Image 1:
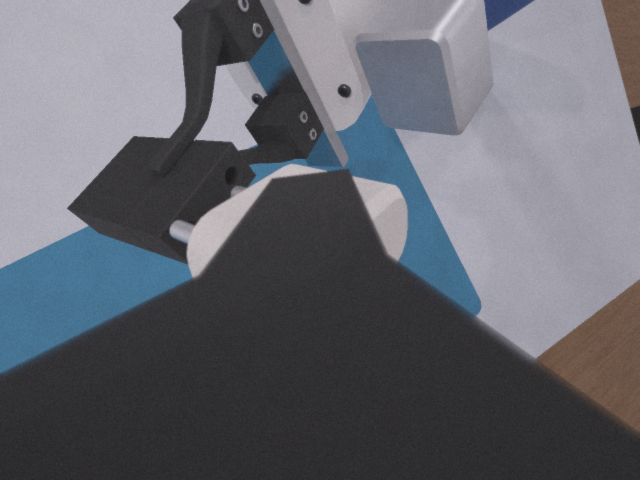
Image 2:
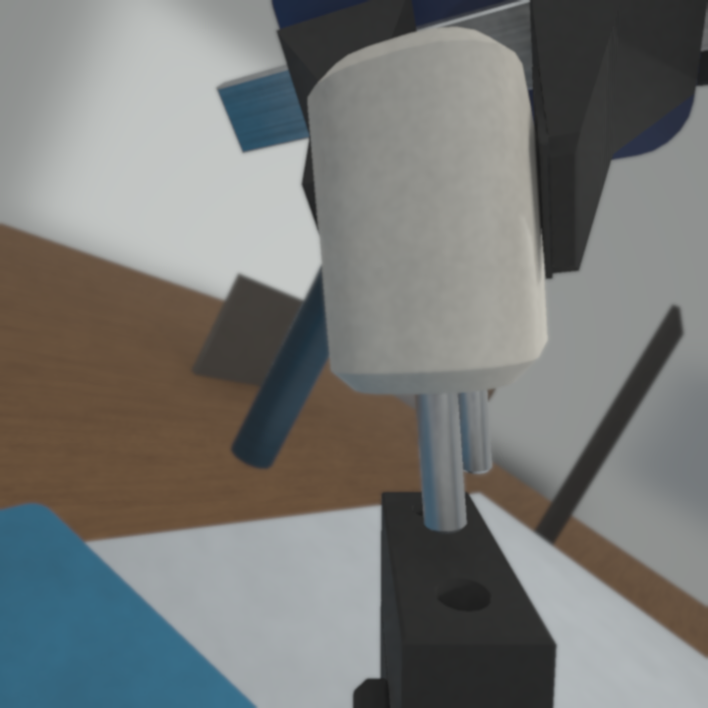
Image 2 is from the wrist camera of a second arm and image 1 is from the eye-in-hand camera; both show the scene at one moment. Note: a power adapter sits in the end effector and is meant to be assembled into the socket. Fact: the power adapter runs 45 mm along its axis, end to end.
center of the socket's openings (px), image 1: x=212, y=203
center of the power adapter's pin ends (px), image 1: x=208, y=210
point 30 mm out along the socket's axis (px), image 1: x=300, y=220
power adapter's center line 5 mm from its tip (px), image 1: x=221, y=214
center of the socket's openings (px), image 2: x=444, y=544
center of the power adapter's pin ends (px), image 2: x=463, y=494
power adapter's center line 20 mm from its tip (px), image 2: x=451, y=330
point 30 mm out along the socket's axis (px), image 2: x=450, y=279
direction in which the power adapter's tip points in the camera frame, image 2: [0.08, 0.99, 0.07]
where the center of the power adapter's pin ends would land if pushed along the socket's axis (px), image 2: x=462, y=528
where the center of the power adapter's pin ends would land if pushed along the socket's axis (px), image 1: x=197, y=207

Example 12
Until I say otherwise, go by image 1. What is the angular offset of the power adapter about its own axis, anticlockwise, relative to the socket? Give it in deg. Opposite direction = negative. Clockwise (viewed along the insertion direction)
-23

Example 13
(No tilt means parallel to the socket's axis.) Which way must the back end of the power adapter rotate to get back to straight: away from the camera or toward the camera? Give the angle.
Toward the camera, 3°

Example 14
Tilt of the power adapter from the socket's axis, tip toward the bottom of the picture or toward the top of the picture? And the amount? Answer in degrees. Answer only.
5° up

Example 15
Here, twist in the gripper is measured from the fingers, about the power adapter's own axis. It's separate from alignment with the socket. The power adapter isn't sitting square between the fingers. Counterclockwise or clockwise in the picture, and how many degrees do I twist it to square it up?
Counterclockwise, 3°

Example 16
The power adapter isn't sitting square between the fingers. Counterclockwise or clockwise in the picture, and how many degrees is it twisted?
Clockwise, 3°

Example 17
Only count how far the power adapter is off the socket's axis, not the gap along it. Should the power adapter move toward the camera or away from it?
away
